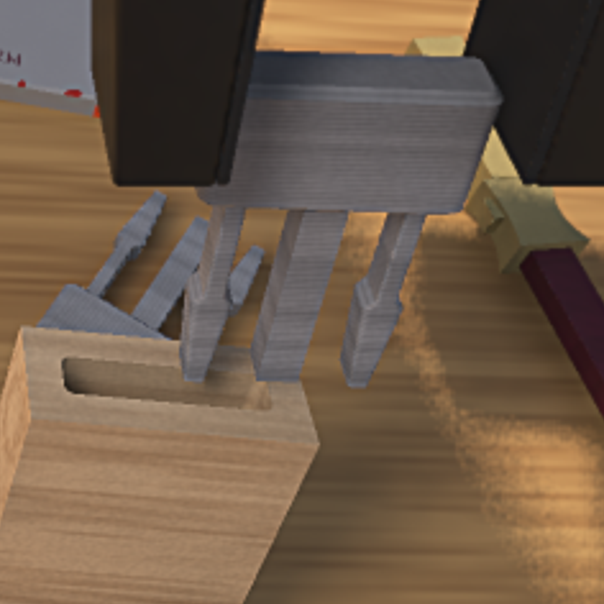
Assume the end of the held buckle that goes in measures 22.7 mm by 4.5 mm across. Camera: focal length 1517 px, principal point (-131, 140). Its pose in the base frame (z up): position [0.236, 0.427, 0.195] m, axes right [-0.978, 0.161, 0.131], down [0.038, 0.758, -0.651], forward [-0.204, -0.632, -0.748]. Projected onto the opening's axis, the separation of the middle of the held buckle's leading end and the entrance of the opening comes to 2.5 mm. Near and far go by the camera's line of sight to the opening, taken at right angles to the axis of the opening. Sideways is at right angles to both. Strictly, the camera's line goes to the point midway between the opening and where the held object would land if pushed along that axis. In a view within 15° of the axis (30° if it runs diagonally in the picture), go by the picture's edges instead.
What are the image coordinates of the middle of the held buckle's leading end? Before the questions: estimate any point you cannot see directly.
(272, 369)

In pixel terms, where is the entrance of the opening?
(166, 383)

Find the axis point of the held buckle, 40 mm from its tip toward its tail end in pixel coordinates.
(354, 84)

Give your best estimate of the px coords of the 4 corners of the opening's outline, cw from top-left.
(60, 356), (264, 375), (274, 412), (65, 393)

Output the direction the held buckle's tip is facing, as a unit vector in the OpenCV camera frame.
[-0.03, 0.78, 0.63]

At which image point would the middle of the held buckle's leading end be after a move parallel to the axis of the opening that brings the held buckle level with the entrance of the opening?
(265, 384)

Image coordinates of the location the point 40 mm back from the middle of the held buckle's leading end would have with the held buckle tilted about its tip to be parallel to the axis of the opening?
(396, 84)

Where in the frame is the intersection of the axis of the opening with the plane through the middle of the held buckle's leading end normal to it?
(172, 368)

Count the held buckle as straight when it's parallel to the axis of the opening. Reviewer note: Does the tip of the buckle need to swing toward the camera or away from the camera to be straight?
The tip needs to swing 3.0° toward the camera.

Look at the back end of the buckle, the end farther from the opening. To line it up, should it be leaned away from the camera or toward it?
Away

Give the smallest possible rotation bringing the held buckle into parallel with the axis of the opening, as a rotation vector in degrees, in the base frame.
[-1, -6, -1]

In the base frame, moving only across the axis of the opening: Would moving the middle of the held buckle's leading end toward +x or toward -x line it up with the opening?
+x

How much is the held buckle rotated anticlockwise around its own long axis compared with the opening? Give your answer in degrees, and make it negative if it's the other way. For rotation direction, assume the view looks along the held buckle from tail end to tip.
-1.1

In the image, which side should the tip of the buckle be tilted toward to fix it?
Left

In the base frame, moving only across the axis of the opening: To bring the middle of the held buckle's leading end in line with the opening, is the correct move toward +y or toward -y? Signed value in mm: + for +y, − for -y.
-0.9

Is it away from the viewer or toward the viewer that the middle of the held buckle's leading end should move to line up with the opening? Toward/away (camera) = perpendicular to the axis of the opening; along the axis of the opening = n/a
toward

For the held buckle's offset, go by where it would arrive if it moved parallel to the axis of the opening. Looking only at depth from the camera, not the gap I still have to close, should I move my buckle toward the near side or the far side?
Toward the near side.
